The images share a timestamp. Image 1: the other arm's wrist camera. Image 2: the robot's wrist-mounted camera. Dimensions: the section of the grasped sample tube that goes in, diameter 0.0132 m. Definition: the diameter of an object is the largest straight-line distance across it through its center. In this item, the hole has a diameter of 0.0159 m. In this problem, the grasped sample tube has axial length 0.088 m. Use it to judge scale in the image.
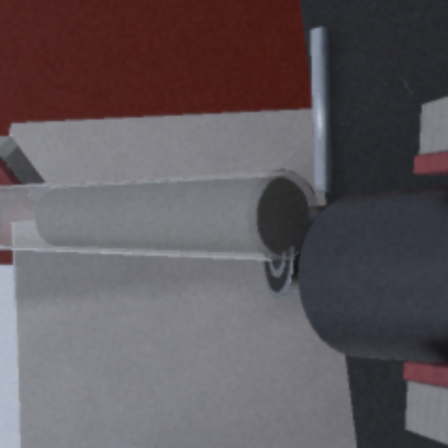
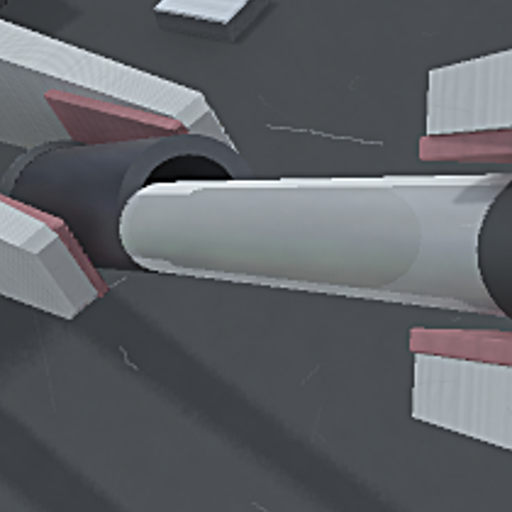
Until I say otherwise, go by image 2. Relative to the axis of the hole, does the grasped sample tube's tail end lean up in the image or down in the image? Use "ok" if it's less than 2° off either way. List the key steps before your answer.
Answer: Tip at [162, 227]
50 mm back along its center line: [374, 238]
If it were straight, that would be at [410, 231]
The difference has a component of 6.7 px down in the image
At about 9.17 px/mm, that's 6.7 / 9.17 = 0.7 mm
Its tail end leans asin(0.7 / 50) = 1° that way, so its tip points up in the image
Final answer: ok
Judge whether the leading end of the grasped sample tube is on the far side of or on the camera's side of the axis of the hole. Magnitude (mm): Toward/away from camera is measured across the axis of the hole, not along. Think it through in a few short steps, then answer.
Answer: Image 2: tip at [162, 227], hole at [189, 205]
Image 1: tip at [287, 215], hole at [361, 275]
Let g be the gap along the axis, d the offset away from image 2's camera, and s the offset downward in image 2
s ≈ 3.3 mm
In image 2 it looks -3.4 mm out along the axis: 0.49 g + 0.87 d - 0.01 s = -3.4
In image 1 it looks 8.7 mm out along the axis: 0.78 g - 0.4 d - 0.49 s = 8.7
Solving: g = 8.7 mm, d = -8.8 mm
Final answer: camera's side, 8.8 mm
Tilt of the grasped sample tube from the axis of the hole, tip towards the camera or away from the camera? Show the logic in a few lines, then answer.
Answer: If it were straight, the grasped sample tube would be seen about 28° from end-on
It's seen about 24° from end-on
Its tail end leans 28 - 24 = 4° towards the camera, so its tip points away from the camera
Final answer: away
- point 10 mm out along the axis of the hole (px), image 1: [297, 277]
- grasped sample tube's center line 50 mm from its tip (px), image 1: [55, 217]
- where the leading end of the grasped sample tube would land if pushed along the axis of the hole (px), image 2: [132, 226]
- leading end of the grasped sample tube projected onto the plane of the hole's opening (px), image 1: [344, 210]
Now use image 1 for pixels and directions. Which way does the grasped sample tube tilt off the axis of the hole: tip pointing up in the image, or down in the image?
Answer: down
